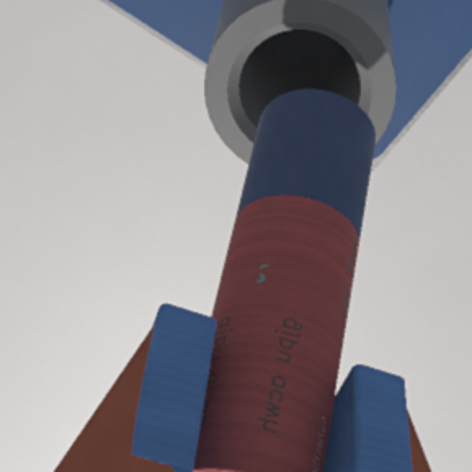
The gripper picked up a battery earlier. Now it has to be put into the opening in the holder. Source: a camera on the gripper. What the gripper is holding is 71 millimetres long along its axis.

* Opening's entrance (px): (299, 94)
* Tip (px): (317, 132)
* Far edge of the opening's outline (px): (296, 150)
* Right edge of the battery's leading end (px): (375, 140)
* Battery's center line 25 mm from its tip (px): (294, 245)
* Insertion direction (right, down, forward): [0.06, -0.69, 0.73]
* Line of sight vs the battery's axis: 47 degrees
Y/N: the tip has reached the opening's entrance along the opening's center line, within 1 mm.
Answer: No
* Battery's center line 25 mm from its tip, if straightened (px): (313, 209)
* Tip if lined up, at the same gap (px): (296, 126)
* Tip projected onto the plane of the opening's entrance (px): (318, 100)
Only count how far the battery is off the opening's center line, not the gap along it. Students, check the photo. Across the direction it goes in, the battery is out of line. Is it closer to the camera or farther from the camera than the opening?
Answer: Farther
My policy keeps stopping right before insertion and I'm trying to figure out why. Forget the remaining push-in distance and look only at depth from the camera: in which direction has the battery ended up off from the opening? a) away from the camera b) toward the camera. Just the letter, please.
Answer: a
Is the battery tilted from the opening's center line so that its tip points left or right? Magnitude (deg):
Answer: Right, 6 degrees
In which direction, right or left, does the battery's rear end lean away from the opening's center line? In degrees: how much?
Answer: Left, 6 degrees
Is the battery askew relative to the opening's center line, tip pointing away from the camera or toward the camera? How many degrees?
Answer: Toward, 19 degrees
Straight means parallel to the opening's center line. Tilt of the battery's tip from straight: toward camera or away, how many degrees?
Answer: Toward, 19°
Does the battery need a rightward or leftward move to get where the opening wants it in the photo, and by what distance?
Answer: Leftward, 3.7 mm
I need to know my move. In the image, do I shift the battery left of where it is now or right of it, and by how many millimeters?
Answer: Left of it, 3.7 mm
